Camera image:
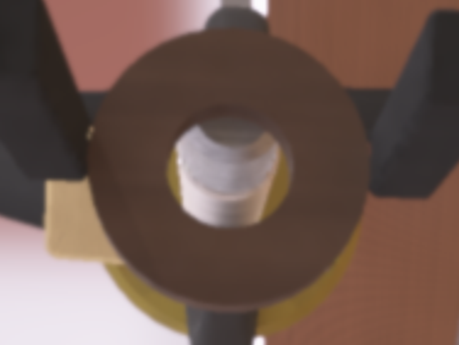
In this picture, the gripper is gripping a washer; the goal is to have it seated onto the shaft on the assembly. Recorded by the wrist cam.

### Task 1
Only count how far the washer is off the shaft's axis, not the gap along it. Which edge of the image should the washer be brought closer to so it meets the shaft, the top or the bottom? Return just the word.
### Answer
top
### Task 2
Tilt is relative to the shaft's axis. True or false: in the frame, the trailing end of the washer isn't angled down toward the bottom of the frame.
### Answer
True
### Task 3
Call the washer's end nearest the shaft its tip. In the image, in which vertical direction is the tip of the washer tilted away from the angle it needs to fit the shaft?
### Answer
Down
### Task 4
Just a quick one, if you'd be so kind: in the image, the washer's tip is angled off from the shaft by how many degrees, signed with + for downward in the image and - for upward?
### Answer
+7°
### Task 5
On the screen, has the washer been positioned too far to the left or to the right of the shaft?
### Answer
It has been positioned too far to the left.
